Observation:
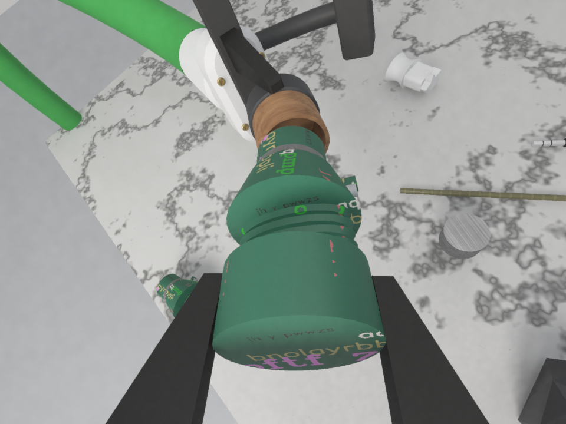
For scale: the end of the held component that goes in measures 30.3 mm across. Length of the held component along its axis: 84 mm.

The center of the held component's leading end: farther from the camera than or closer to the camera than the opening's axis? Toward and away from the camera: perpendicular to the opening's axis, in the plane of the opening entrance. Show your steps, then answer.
Tip at (291, 153), opening at (294, 147)
Gap along the axis ≈ 10.6 mm
Pushed straight in, it lands at (286, 140)
Its miss has a component of 9.1 px closer to the camera
Scale that way ≈ 1.68 px/mm
Offset = 9.1 / 1.68 = 5.4 mm
=> Closer
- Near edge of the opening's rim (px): (285, 120)
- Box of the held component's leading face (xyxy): [259, 125, 322, 177]
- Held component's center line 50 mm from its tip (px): (294, 244)
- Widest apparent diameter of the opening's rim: 65 px
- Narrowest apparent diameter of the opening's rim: 52 px
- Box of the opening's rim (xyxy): [262, 117, 325, 172]
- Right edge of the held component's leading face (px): (322, 145)
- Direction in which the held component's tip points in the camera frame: [0.00, -0.75, 0.66]
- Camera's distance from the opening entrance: 14.8 cm
